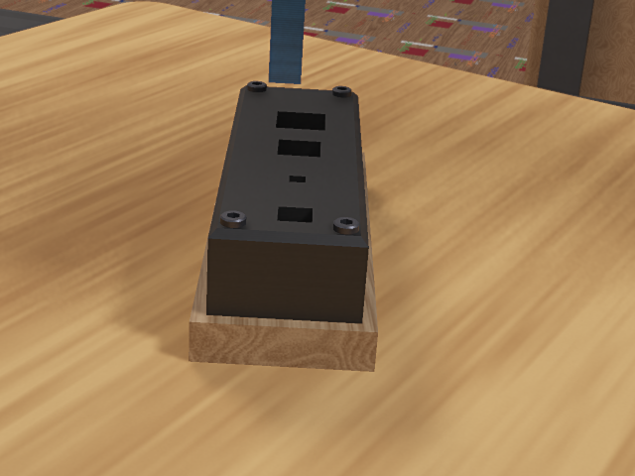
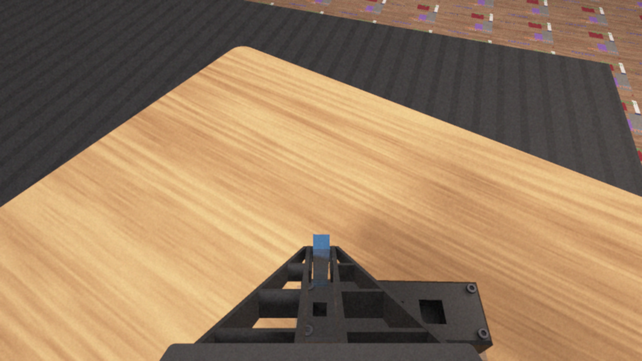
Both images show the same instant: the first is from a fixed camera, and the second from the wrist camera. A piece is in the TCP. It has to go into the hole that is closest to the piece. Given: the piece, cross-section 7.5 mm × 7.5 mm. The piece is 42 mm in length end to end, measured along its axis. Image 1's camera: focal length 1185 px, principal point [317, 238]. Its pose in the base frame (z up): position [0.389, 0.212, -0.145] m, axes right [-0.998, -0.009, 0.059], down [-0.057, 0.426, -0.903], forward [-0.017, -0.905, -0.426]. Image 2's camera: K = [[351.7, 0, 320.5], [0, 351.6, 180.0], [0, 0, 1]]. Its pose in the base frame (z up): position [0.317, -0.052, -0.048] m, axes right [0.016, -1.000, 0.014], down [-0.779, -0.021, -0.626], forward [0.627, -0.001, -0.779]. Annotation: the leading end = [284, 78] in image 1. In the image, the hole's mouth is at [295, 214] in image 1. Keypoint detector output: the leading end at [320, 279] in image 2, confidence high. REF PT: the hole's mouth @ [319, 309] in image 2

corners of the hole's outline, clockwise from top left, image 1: [278, 206], [312, 208], [312, 222], [276, 220]
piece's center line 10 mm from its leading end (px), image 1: [286, 36]
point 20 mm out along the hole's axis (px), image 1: [299, 137]
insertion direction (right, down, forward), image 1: [-0.06, 0.90, 0.43]
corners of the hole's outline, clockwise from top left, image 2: [312, 302], [326, 302], [326, 316], [312, 316]
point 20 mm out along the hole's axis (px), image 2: [320, 297]
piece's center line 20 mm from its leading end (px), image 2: [320, 263]
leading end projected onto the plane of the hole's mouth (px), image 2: [319, 302]
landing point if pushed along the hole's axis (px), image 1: [278, 213]
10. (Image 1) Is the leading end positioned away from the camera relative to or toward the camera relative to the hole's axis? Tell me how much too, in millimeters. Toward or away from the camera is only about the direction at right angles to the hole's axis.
0.2 mm toward
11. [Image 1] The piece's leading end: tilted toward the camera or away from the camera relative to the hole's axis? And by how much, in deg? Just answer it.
0 deg
